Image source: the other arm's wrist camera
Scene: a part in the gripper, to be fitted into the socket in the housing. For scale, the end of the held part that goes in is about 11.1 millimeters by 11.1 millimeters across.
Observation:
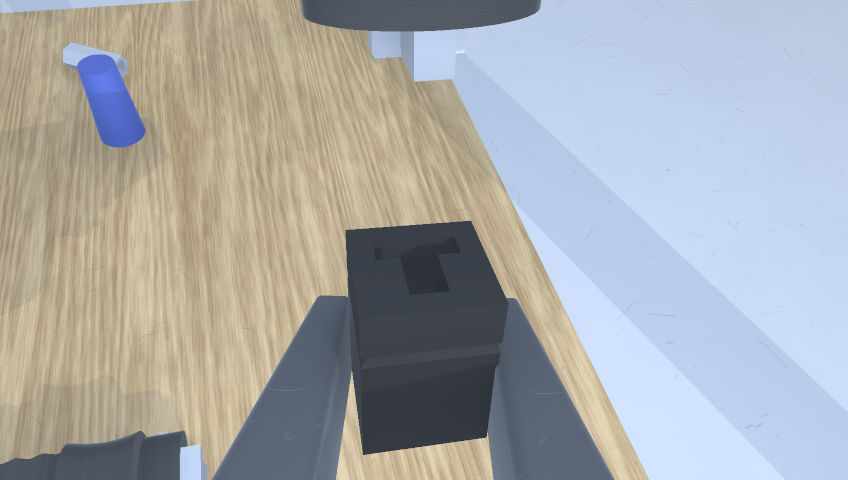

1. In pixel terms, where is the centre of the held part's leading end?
x=423, y=62
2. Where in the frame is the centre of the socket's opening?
x=421, y=264
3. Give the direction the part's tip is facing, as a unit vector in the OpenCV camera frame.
[-0.01, 0.80, 0.61]
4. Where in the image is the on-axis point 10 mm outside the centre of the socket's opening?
x=424, y=201
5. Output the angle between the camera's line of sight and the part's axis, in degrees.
69.1°
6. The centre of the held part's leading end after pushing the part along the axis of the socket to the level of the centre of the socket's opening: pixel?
x=415, y=248
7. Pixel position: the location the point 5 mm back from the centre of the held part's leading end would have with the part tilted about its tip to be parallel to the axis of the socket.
x=425, y=17
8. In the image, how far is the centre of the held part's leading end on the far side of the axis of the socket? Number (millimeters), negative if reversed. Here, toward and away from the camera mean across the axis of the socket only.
3.4
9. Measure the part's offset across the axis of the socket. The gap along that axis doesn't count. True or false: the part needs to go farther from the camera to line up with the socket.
False
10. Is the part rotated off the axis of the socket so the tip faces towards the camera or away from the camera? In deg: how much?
away, 1.5°
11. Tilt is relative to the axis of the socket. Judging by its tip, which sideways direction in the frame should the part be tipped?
Left
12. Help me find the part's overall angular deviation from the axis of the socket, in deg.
2.2°
